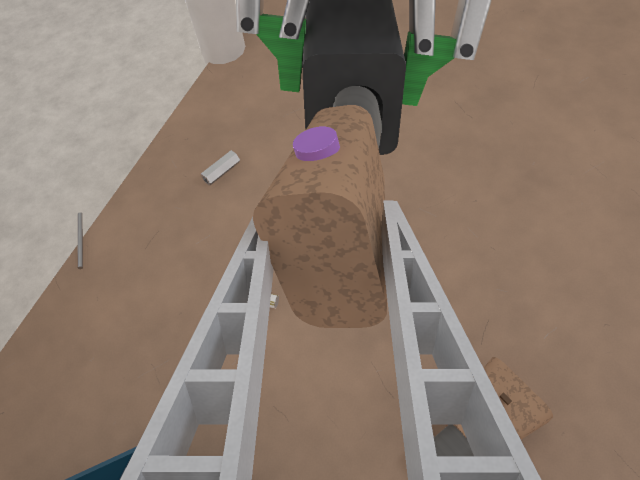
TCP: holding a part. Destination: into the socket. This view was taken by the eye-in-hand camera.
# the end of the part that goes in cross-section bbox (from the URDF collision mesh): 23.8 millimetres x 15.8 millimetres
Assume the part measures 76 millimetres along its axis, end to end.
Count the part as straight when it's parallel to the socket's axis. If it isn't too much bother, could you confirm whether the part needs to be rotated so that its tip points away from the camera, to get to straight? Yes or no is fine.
No

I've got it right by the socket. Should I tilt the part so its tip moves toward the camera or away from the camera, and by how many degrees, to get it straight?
Tip toward the camera, 2.6°

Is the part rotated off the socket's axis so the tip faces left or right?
Right

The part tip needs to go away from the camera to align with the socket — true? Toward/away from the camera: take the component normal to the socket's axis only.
Yes

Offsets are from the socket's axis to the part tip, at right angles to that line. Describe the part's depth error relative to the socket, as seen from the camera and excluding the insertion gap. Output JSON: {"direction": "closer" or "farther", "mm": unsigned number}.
{"direction": "closer", "mm": 2.4}
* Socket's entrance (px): x=357, y=117
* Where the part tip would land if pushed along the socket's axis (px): x=358, y=111
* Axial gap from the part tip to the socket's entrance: 0.0016 m

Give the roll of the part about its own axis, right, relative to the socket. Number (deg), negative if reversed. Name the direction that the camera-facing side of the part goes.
-13.2

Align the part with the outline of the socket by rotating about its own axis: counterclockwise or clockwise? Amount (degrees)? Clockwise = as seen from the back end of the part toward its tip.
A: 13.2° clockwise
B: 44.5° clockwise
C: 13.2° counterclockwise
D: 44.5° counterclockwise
A
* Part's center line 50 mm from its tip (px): x=338, y=204
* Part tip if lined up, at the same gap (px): x=357, y=120
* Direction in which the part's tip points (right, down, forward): [0.17, -0.70, 0.70]

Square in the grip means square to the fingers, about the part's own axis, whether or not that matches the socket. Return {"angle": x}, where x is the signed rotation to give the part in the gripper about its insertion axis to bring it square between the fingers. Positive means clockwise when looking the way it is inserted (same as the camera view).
{"angle": 13.5}

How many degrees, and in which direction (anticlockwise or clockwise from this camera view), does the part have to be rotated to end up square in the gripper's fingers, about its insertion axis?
13.5°, clockwise
